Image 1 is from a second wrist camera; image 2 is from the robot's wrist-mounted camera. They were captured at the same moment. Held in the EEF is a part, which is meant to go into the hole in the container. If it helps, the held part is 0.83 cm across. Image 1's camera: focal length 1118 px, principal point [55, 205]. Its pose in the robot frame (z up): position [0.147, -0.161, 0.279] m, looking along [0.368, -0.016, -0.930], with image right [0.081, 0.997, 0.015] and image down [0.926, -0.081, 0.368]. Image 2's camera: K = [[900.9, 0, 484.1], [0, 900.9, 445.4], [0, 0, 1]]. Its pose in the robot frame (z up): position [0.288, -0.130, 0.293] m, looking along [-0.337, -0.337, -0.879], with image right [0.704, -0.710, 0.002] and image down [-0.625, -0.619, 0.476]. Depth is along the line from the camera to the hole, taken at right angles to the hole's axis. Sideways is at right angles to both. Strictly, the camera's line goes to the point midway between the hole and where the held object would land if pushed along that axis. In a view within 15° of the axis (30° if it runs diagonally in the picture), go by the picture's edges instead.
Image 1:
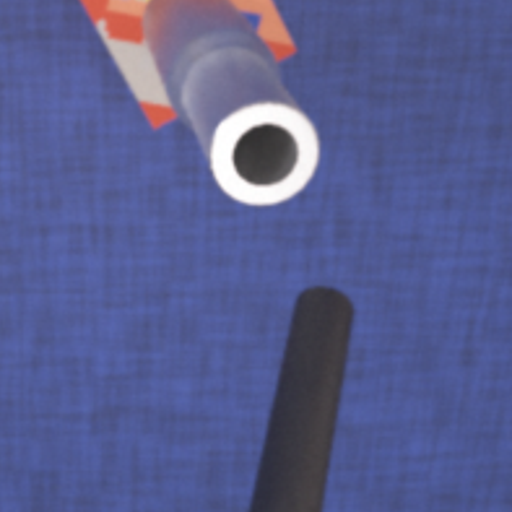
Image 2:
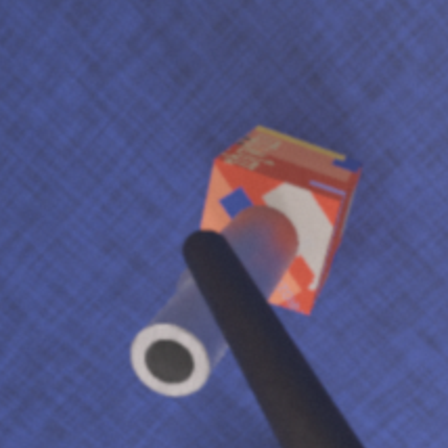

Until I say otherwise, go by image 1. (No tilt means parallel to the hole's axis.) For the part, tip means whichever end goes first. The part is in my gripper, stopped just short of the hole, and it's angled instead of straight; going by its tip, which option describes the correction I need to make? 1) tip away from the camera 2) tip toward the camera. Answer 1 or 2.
1
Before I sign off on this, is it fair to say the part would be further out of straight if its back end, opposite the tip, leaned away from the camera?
Yes
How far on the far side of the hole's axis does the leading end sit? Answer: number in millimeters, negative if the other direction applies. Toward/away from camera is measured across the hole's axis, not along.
24.0
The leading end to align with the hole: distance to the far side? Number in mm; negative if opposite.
-24.0
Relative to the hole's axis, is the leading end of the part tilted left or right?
right
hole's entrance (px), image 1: [265, 155]
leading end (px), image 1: [324, 308]
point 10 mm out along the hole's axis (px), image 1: [279, 180]
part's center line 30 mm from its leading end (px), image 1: [292, 472]
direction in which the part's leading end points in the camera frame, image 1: [0.31, -0.60, 0.74]
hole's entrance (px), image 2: [169, 361]
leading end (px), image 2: [206, 251]
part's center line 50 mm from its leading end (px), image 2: [276, 371]
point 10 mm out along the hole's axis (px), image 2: [152, 383]
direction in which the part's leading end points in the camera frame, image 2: [-0.42, -0.48, 0.77]
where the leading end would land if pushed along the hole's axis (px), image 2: [209, 248]
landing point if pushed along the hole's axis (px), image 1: [321, 302]
